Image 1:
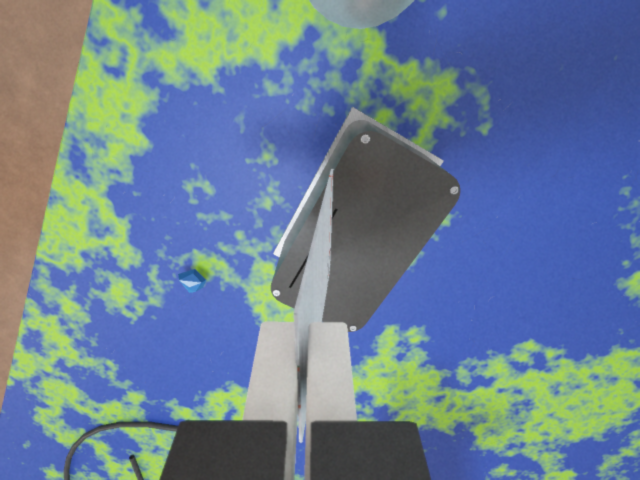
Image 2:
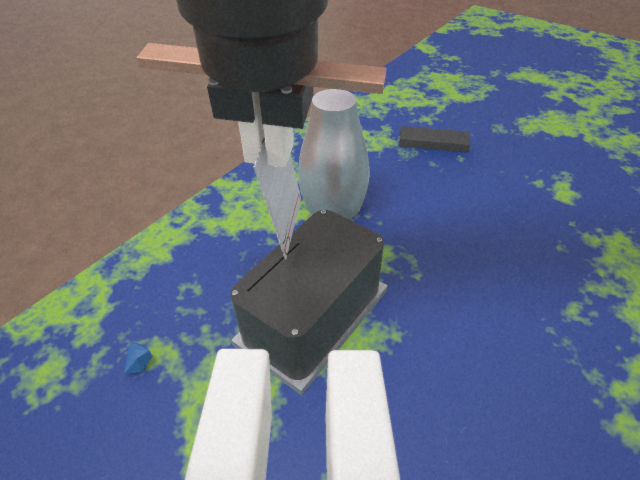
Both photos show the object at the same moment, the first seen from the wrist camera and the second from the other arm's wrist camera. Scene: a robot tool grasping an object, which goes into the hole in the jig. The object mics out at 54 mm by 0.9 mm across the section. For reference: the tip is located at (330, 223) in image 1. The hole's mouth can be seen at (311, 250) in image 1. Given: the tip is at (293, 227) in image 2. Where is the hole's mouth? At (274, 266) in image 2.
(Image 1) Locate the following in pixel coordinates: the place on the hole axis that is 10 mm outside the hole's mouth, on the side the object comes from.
(310, 259)

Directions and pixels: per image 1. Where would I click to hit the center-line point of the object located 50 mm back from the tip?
(316, 295)

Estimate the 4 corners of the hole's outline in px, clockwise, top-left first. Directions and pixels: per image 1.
(334, 209), (337, 210), (291, 287), (289, 286)

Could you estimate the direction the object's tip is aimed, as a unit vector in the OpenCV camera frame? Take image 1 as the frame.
[0.12, -0.54, 0.83]

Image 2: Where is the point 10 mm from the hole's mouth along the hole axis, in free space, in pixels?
(273, 256)

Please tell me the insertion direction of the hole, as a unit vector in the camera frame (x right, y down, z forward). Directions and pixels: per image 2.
[0.02, 0.70, 0.72]

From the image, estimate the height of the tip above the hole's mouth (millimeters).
16.8 mm

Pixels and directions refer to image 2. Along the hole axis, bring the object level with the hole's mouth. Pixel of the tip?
(294, 244)

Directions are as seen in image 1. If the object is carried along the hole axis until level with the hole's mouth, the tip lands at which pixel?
(330, 211)

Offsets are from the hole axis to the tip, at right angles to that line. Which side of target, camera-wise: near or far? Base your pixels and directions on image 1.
Near.

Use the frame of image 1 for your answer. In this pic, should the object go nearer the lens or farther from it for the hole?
Farther

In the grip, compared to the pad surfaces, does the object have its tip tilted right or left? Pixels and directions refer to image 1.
Right

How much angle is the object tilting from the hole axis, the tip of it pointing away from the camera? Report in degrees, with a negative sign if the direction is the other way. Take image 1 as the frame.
-9

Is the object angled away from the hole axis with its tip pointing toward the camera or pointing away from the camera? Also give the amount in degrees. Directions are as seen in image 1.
Toward, 9°

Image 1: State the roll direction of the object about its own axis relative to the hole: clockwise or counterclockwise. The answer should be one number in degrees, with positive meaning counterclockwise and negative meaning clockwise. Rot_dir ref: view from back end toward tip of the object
27

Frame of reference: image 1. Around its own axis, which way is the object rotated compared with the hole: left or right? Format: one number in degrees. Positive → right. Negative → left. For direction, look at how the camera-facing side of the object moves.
-27

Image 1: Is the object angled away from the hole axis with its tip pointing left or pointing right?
Right

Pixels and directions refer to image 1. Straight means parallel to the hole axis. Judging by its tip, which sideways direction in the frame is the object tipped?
Right
